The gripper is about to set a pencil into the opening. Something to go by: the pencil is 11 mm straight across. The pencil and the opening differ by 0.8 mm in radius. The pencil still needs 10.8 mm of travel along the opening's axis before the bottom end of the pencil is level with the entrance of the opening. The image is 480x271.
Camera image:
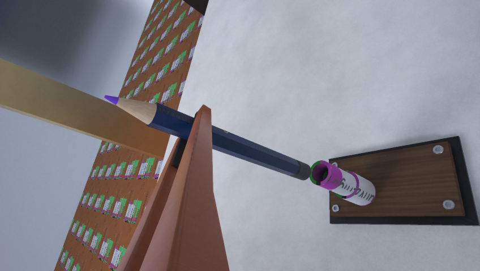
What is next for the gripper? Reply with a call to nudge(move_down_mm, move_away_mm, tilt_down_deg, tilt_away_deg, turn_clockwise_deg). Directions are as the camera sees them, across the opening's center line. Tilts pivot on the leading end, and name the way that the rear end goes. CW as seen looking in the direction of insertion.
nudge(-3.9, -2.5, -2, 0, 0)
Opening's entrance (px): [319, 172]
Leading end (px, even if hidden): [304, 172]
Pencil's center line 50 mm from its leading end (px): [248, 150]
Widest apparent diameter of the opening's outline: 19 px
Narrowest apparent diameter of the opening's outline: 16 px
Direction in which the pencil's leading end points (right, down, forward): [0.76, 0.31, 0.57]
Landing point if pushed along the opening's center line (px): [314, 176]
